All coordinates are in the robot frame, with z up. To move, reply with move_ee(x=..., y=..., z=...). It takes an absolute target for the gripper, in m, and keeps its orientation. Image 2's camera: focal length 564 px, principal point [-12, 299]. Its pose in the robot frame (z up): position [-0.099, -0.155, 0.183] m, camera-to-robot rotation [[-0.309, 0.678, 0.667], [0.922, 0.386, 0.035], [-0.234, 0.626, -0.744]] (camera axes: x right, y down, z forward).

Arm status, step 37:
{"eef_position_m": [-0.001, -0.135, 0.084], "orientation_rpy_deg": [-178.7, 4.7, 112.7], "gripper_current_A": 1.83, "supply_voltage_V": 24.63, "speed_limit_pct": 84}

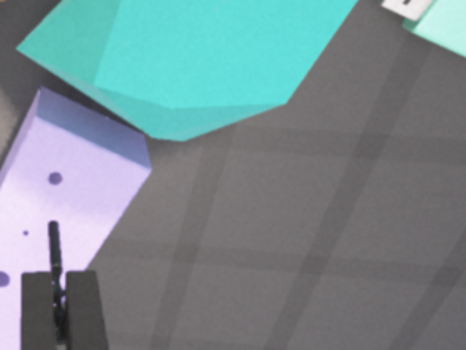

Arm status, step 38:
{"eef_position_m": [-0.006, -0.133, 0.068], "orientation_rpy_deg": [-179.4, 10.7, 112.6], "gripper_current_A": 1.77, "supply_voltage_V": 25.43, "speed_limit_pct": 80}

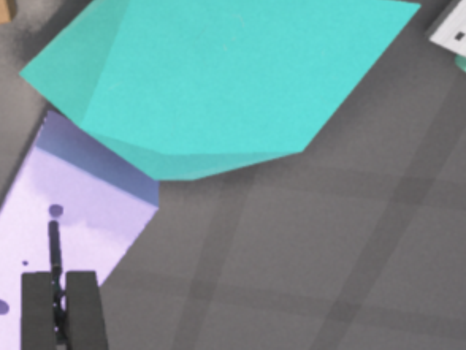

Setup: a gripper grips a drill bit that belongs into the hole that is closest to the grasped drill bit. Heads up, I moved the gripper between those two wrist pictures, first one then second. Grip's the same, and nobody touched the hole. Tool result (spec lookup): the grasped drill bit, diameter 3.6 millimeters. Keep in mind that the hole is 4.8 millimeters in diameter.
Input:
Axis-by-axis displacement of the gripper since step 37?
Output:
[-0.005, 0.002, -0.016]
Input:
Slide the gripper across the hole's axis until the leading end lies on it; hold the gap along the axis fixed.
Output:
move_ee(x=-0.007, y=-0.133, z=0.068)
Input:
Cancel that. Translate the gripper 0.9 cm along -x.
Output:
move_ee(x=-0.015, y=-0.133, z=0.068)
